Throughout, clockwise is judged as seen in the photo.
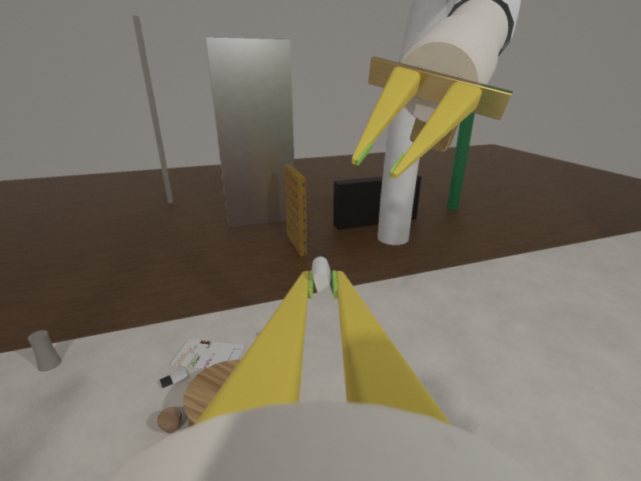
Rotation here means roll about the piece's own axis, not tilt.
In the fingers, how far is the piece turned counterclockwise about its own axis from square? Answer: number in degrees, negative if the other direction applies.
+16

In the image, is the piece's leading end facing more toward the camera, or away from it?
away

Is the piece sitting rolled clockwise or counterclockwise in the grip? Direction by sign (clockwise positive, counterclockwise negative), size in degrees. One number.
-16
